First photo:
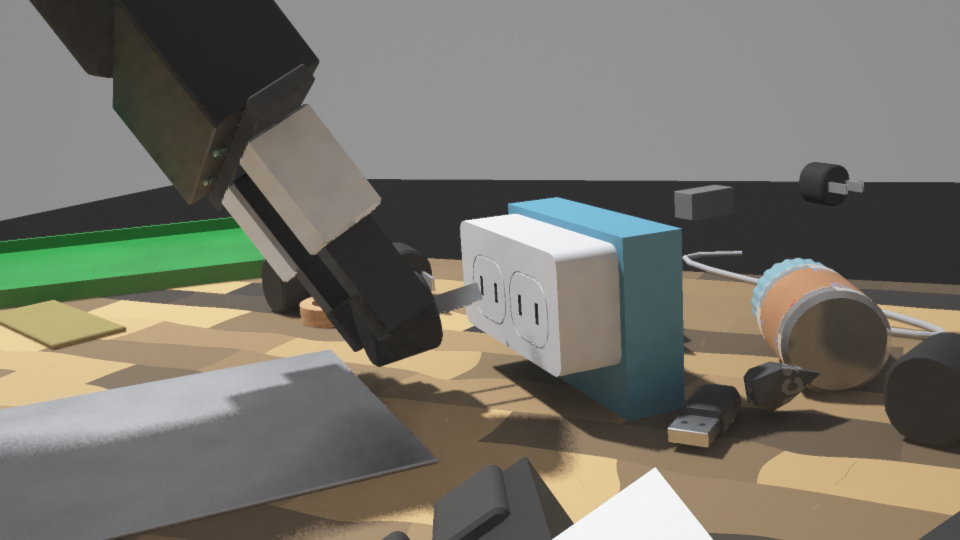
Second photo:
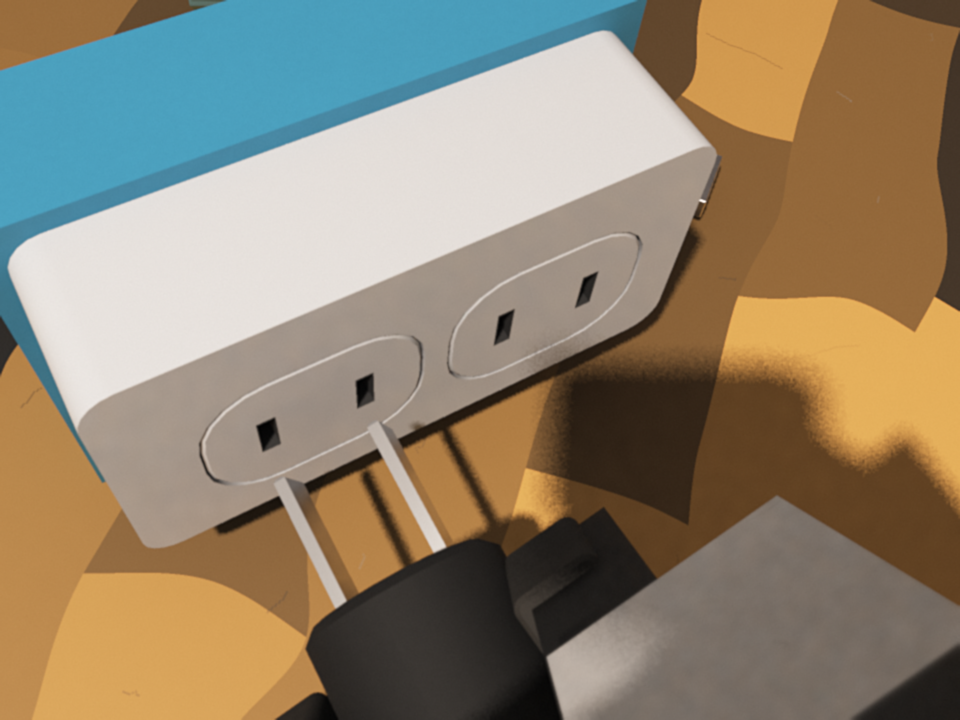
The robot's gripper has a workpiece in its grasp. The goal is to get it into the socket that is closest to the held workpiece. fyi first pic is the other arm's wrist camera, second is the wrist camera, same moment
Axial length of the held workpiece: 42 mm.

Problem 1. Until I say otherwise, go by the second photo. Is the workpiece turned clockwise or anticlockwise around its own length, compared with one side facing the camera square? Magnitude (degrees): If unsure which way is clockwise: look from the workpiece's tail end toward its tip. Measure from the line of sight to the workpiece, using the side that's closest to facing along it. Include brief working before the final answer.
Across its tip, its midline runs from [282, 483] to [383, 422]
Square to the camera, that would run from [278, 481] to [386, 425]
So it's rolled about 12° anticlockwise
Answer: anticlockwise, 12 deg
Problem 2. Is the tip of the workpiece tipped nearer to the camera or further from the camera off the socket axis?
nearer
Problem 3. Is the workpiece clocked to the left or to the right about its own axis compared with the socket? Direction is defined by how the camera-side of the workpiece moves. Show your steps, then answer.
Across its tip, its midline runs from [282, 483] to [383, 422]
Matched to the socket, that would run from [277, 479] to [386, 427]
So it's rolled about 21° to the left
Answer: left
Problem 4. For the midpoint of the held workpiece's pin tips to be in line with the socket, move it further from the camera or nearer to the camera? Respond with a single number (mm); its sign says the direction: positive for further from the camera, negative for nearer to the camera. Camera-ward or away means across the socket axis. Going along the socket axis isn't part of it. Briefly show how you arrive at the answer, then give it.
The second photo: tip at [332, 453], socket at [317, 412]
The first photo: tip at [474, 293], socket at [488, 289]
Let g be the gap along the axis, d the offset away from the second photo's camera, and s the offset to the right in the second photo
s ≈ -0.7 mm
In the second photo it looks 5.1 mm out along the axis: 0.9 g + 0.44 d = 5.1
In the first photo it looks 0.6 mm across the axis (down is positive): 0.99 d + 0.1 s = 0.6
Solving: g = 5.3 mm, d = 0.7 mm
Answer: -0.7
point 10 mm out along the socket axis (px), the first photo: [462, 293]
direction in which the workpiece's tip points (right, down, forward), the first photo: [0.90, -0.29, 0.32]
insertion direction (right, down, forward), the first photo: [0.92, -0.15, 0.36]
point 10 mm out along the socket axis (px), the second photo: [355, 480]
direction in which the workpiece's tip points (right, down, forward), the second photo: [-0.48, -0.83, 0.28]
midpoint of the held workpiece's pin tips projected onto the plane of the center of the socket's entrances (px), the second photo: [313, 417]
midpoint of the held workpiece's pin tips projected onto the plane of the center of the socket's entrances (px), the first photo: [488, 291]
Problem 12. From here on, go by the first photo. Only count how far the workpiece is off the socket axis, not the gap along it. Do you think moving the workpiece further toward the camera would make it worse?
No
